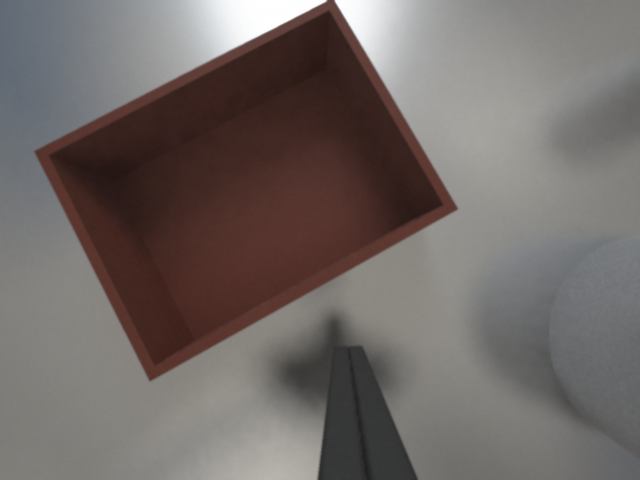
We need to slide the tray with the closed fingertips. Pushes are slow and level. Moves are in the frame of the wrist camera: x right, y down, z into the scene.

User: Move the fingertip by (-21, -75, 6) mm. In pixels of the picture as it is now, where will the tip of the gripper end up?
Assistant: (291, 162)

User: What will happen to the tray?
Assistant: It slides, and turns counterclockwise by about 25° (seen from above).

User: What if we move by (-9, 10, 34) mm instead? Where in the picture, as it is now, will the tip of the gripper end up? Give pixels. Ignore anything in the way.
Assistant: (322, 355)

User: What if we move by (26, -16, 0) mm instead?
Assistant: (417, 318)
